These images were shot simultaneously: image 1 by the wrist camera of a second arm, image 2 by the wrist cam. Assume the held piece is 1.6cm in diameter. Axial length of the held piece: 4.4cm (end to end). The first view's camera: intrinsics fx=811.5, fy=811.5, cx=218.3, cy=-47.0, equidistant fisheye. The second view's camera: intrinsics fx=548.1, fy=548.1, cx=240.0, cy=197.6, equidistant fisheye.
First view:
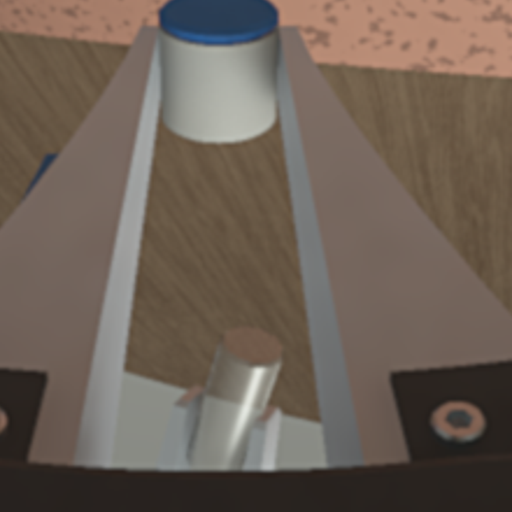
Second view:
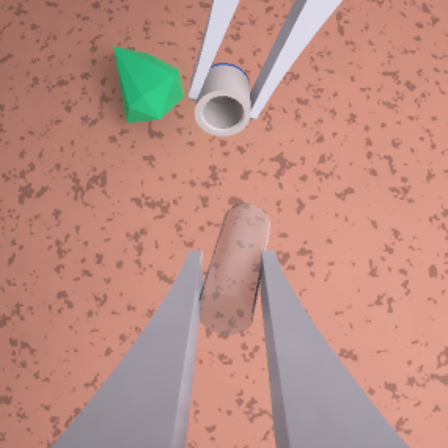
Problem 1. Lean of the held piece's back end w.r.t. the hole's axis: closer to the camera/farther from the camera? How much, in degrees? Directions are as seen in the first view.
closer, 6 degrees

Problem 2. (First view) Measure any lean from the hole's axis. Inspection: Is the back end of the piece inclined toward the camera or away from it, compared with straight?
The back end is inclined 6° toward the camera.

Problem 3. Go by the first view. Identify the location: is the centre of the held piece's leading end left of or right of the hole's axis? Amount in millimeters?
right, 8.5 mm

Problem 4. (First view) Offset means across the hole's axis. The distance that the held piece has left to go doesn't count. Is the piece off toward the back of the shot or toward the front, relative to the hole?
Toward the front

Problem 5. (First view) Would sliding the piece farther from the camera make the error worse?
No

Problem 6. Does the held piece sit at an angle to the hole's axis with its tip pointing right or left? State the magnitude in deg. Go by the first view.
right, 12 degrees
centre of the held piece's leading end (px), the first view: (252, 344)
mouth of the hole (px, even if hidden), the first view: (218, 112)
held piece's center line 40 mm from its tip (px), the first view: (217, 449)
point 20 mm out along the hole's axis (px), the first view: (218, 190)
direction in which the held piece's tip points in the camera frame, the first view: [0.21, -0.96, -0.20]
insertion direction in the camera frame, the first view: [0.00, -0.95, -0.31]
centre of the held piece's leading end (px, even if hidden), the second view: (247, 221)
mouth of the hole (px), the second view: (222, 114)
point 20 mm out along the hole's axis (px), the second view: (221, 143)
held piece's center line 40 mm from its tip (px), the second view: (226, 304)
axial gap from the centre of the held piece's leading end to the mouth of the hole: 64.1 mm
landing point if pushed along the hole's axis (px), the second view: (244, 111)
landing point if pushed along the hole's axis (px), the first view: (259, 123)
